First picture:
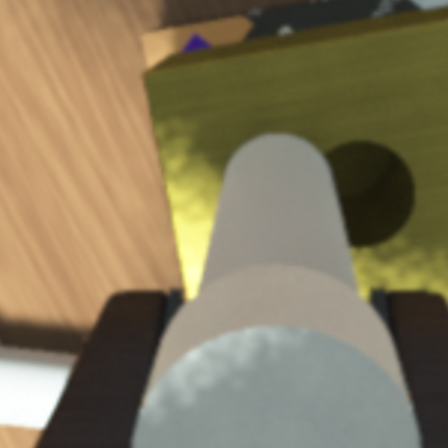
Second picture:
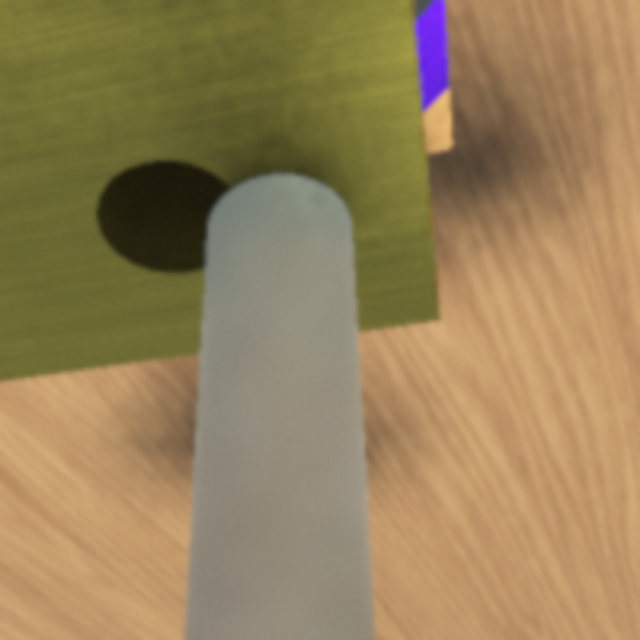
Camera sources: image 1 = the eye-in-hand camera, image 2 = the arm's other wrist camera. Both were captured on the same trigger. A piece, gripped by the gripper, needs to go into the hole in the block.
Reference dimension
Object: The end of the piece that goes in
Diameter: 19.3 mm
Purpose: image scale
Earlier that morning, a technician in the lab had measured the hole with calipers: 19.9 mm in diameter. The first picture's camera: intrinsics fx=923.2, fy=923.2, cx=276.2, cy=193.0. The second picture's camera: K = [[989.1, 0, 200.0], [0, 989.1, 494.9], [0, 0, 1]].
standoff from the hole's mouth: 0.3 mm
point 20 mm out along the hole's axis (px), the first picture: (371, 224)
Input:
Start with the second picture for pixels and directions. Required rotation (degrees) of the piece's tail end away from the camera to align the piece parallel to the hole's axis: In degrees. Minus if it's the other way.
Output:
1
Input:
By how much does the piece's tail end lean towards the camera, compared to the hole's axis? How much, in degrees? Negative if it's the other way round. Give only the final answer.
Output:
1
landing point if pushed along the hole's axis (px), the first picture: (277, 185)
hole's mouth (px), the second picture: (170, 220)
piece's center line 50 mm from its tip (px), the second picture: (279, 548)
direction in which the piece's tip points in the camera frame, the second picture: [0.04, -0.83, 0.55]
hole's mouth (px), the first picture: (360, 195)
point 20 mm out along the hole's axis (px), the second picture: (160, 332)
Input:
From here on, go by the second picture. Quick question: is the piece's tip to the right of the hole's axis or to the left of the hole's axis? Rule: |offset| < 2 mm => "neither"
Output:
right
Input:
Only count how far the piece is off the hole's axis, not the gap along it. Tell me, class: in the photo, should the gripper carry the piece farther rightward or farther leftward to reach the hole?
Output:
It should carry it farther leftward.
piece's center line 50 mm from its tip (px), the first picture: (277, 280)
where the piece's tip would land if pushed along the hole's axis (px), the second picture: (279, 226)
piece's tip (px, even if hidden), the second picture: (279, 228)
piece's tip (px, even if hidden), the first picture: (277, 186)
